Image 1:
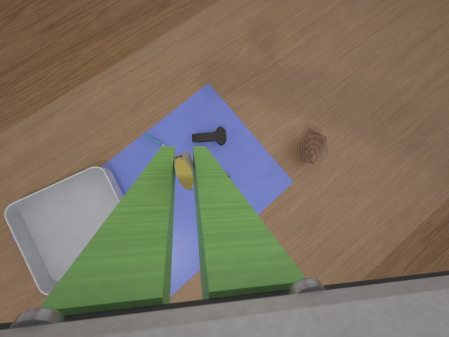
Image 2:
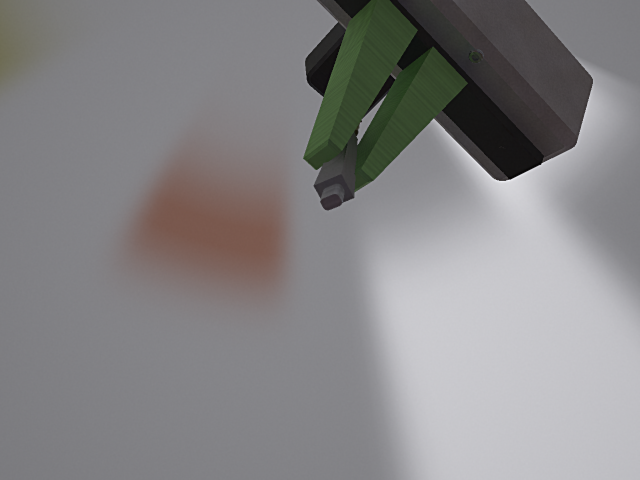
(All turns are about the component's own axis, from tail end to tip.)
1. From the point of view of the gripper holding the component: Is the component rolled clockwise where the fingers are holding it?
No
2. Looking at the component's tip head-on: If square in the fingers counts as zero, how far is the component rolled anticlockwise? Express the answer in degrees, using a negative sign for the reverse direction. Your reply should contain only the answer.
-19
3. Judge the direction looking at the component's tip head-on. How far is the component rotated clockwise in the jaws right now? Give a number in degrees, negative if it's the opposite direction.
19
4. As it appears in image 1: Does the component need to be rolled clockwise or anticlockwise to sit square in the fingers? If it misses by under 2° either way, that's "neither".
Clockwise
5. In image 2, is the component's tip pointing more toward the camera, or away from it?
Toward
